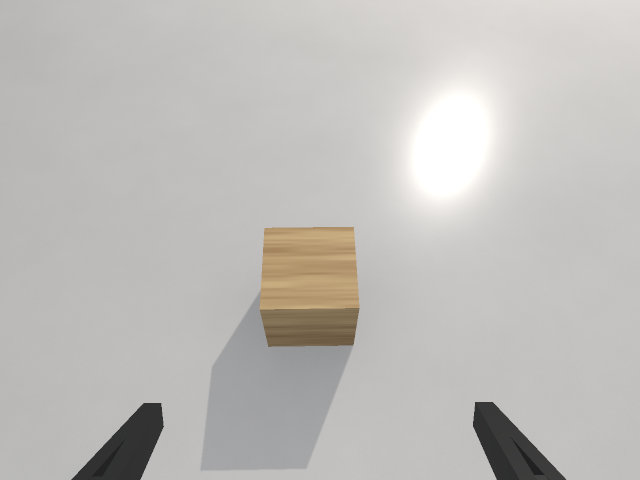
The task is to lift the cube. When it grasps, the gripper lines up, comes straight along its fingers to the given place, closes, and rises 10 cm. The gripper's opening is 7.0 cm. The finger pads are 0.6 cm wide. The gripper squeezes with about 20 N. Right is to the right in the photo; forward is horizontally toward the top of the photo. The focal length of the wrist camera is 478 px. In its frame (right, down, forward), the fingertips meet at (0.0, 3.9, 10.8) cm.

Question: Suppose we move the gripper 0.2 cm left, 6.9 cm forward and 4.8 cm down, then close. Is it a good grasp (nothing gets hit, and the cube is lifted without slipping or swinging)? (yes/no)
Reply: yes

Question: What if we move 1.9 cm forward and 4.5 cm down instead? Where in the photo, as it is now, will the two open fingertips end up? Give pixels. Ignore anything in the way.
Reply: (210, 390) and (426, 390)
